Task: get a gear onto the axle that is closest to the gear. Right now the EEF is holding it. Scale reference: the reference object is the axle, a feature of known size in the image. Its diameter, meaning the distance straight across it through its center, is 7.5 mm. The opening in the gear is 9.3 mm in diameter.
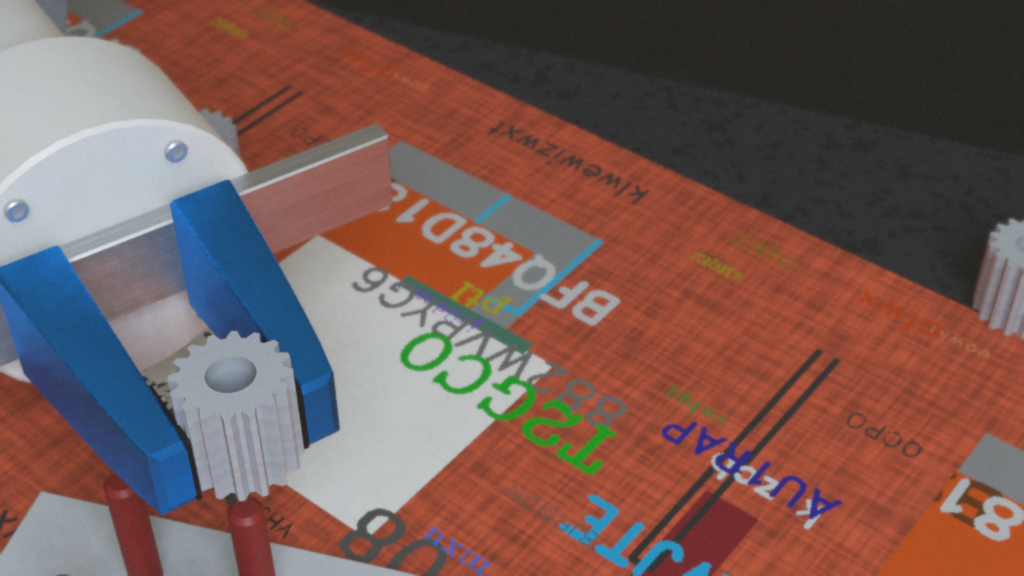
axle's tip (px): [244, 508]
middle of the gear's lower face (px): [245, 455]
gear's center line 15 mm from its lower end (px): [235, 401]
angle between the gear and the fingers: 90°
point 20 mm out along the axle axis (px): [232, 442]
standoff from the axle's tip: 22 mm
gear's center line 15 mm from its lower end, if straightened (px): [235, 401]
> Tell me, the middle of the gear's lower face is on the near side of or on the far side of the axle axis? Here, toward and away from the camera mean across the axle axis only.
near side
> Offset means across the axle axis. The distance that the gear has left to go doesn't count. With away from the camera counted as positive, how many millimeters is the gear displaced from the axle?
-6 mm
